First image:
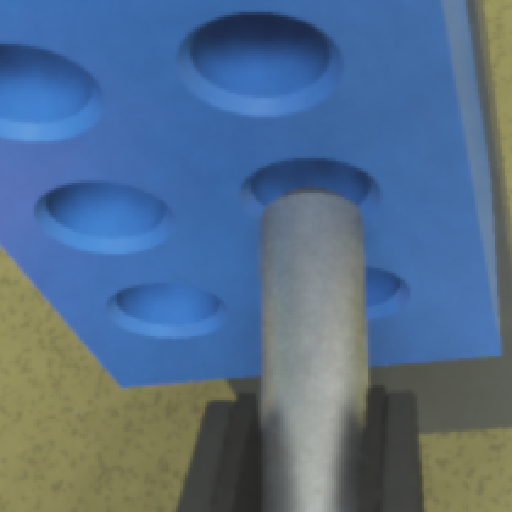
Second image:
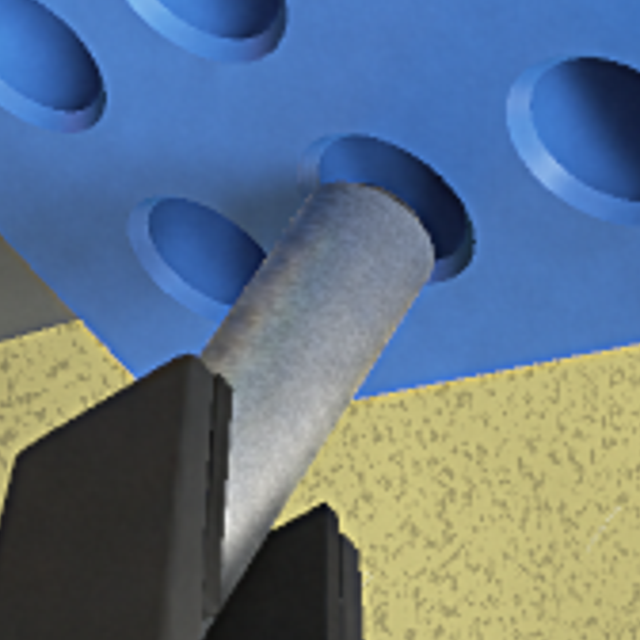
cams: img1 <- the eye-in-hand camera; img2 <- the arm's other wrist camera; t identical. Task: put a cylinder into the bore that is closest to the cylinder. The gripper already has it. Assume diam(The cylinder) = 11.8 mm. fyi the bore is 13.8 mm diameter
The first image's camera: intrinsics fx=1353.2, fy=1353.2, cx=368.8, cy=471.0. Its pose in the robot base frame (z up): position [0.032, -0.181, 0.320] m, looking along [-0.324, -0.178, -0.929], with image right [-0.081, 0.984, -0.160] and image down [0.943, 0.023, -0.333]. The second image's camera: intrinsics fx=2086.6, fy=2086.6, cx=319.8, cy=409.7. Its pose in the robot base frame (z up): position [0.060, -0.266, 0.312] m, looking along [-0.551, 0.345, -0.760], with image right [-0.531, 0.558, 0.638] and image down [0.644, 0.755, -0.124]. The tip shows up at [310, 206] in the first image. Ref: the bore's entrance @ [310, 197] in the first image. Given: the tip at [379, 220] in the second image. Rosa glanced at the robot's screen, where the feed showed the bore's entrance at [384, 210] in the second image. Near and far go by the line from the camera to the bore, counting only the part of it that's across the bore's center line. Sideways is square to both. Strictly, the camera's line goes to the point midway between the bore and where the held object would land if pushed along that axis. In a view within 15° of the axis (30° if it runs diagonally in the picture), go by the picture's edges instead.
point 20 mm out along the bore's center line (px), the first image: [311, 355]
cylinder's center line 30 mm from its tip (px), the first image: [316, 448]
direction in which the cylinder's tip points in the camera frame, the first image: [-0.03, -0.94, 0.34]
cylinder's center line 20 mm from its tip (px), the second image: [263, 397]
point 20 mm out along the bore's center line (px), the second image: [267, 383]
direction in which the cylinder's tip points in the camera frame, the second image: [0.46, -0.73, 0.51]
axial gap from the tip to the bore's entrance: 1 mm
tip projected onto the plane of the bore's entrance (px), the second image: [386, 210]
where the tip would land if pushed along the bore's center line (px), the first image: [310, 197]
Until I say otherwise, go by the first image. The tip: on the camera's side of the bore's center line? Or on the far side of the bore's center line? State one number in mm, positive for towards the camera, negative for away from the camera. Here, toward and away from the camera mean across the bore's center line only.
0
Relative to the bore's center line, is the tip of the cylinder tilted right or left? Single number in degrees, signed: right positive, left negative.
-0.8
